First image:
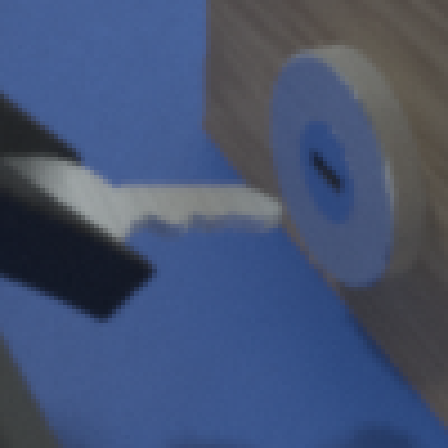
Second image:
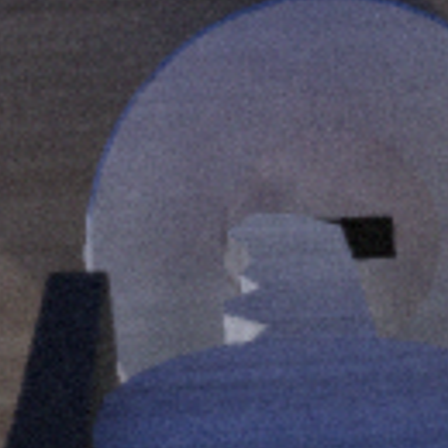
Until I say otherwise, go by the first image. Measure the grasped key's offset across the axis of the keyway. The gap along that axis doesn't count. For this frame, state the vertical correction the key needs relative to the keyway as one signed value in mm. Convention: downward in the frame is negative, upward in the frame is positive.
+3 mm

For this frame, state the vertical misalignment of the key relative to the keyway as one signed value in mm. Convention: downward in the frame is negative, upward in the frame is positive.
-3 mm

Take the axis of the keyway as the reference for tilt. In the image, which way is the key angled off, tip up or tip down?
Tip down

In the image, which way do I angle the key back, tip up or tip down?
Tip up

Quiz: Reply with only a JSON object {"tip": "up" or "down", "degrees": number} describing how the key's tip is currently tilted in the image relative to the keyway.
{"tip": "down", "degrees": 13}

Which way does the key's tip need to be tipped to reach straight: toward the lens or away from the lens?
Toward the lens, by 8°.

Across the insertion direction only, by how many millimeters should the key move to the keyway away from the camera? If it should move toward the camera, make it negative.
+2 mm

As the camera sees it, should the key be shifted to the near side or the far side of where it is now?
the far side
